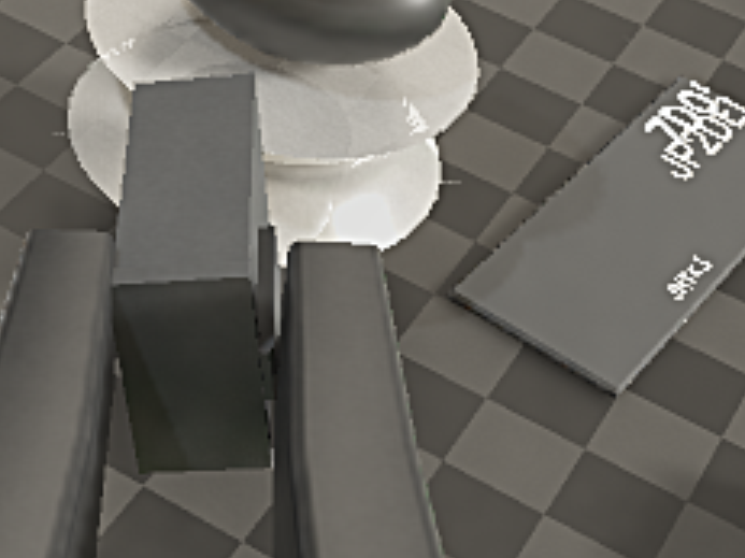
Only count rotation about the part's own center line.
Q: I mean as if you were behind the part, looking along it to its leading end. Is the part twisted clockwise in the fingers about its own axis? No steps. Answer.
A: no

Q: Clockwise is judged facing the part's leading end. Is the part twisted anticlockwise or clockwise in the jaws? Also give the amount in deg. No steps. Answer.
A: clockwise, 8.2 degrees

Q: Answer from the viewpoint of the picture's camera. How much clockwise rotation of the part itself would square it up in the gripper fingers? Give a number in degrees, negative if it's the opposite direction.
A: 8.2

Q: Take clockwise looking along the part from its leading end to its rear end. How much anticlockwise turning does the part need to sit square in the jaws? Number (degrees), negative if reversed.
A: 8.2
